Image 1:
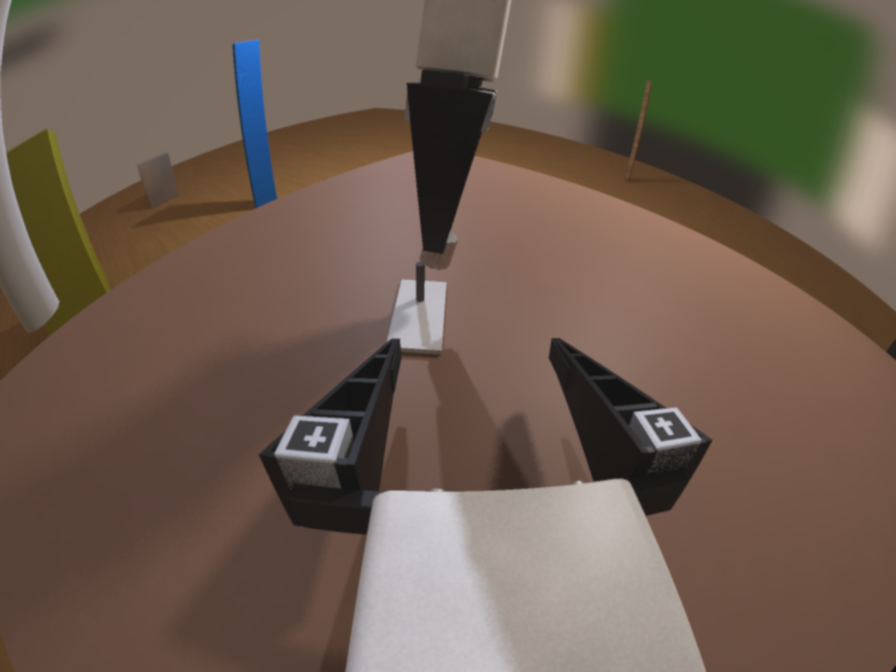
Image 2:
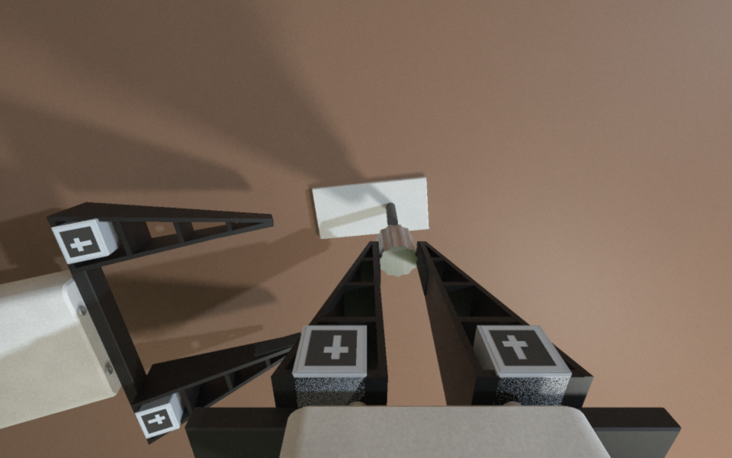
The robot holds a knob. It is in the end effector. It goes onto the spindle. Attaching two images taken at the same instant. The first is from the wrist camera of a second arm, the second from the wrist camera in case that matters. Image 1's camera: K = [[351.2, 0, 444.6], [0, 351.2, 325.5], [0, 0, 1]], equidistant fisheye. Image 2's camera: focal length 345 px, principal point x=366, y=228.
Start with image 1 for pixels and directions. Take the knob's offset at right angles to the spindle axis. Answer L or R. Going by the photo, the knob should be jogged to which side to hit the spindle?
L
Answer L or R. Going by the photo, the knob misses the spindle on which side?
R
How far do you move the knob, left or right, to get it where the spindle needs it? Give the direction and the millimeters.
8.2 mm left
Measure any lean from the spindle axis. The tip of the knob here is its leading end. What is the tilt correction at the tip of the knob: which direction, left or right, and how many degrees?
Right, 13.0°
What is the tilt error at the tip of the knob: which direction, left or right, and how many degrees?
Left, 13.0°
